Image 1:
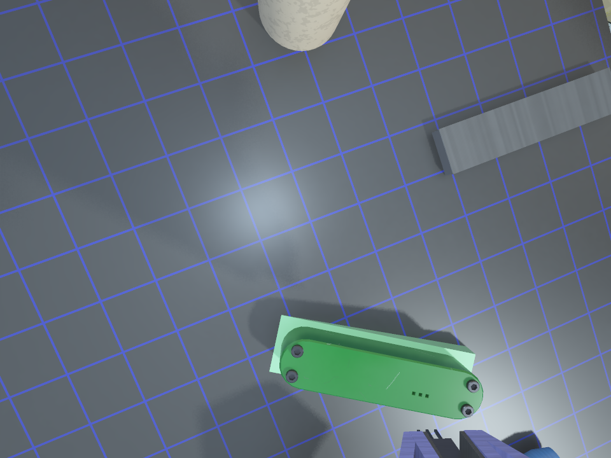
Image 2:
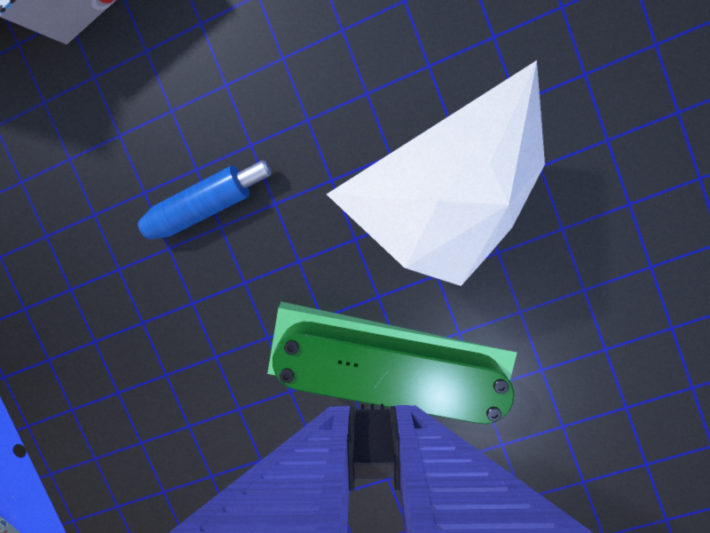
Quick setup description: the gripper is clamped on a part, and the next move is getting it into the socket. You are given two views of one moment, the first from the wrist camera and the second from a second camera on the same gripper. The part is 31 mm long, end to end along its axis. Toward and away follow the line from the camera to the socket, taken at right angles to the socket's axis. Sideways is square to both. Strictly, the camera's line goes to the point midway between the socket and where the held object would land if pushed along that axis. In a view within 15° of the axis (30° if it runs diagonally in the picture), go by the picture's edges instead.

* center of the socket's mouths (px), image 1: (420, 394)
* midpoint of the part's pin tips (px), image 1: (426, 430)
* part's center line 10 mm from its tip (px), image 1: (441, 454)
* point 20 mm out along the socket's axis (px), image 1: (444, 429)
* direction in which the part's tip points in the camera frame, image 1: [-0.03, -0.03, 1.00]
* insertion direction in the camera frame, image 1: [-0.03, -0.03, 1.00]
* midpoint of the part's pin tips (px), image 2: (372, 405)
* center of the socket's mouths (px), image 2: (348, 363)
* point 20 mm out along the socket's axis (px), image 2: (345, 390)
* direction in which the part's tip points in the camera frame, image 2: [0.02, -0.17, 0.99]
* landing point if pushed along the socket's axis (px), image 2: (371, 371)
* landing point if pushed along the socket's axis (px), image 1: (400, 388)

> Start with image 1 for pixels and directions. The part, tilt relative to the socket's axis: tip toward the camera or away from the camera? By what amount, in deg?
0.0 degrees

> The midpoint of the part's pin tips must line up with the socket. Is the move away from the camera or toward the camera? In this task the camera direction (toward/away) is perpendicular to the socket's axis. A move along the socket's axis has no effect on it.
away

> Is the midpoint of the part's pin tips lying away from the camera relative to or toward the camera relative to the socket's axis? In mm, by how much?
toward, 6 mm

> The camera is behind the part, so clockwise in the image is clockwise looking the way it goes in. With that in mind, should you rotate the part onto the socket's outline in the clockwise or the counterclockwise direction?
Rotate it in the clockwise direction.

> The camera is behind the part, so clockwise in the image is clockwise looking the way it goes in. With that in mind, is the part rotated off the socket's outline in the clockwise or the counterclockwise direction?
It's rotated off in the counterclockwise direction.
